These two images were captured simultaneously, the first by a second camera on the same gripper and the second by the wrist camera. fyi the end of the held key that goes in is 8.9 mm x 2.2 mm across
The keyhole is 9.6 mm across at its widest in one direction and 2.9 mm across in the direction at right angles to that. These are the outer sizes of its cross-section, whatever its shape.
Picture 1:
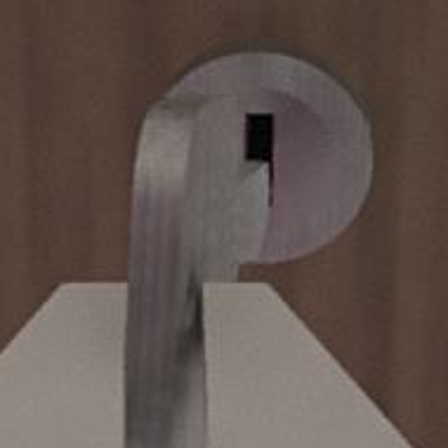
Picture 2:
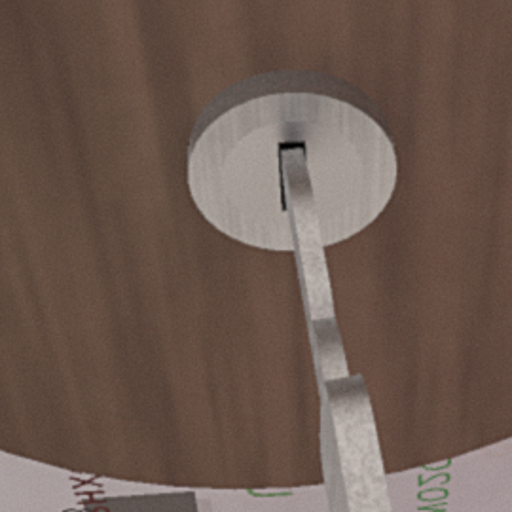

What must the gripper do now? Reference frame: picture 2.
Tilt the held key's rear end 6° left and 18° to the near side, pivoting on its tip. Shift the held key 4.0 mm to the far side. Then push it straight in.
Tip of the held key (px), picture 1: [257, 205]
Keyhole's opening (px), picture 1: [258, 159]
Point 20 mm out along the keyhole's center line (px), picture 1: [251, 255]
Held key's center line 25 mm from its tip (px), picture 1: [218, 243]
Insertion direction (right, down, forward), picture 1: [0.09, -0.23, 0.97]
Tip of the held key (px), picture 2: [291, 156]
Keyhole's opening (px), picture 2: [293, 176]
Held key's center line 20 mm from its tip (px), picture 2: [324, 334]
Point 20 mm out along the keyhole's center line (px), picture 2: [301, 317]
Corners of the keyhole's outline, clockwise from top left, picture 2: [277, 141], [305, 140], [308, 209], [281, 210]
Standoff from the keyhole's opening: 1.6 mm
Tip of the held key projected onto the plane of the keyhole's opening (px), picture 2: [291, 146]
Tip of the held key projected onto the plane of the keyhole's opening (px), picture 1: [258, 198]
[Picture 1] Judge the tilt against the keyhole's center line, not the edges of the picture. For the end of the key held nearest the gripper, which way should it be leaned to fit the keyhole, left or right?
right
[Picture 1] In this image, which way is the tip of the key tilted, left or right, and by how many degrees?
Right, 7 degrees
